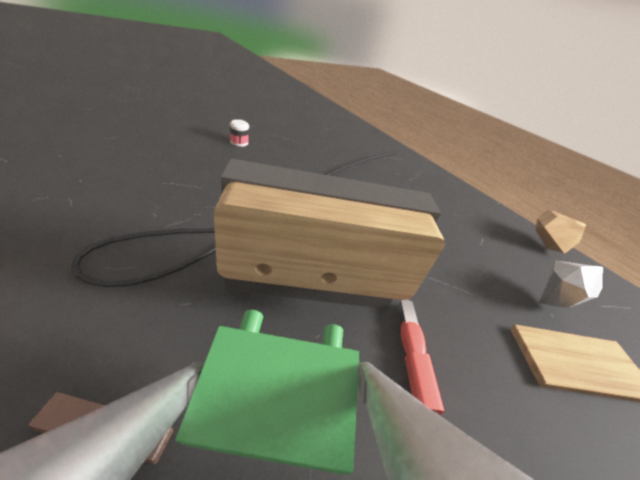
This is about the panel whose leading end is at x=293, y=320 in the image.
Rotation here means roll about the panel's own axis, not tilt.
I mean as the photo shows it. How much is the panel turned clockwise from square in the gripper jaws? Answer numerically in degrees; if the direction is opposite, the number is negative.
6
